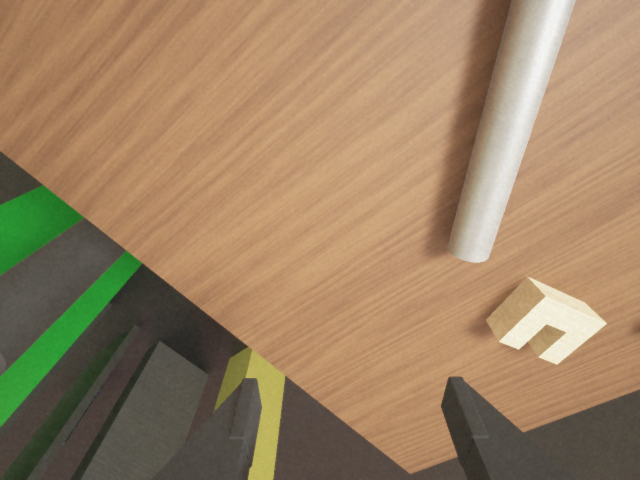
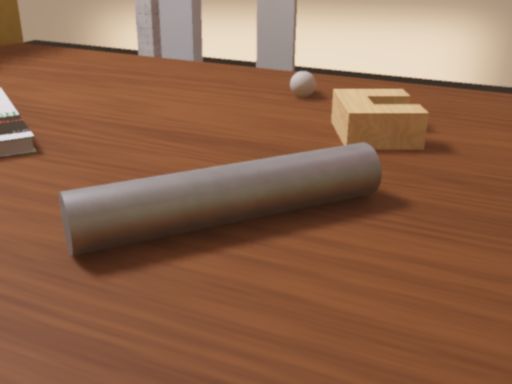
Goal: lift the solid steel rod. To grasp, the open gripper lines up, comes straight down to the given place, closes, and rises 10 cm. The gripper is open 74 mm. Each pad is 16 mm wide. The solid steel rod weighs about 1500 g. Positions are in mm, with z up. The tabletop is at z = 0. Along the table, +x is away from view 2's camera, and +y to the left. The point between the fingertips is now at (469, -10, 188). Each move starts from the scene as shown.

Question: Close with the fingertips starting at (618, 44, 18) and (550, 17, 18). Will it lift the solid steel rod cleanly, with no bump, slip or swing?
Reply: No.

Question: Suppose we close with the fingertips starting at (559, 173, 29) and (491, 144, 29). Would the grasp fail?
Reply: Yes
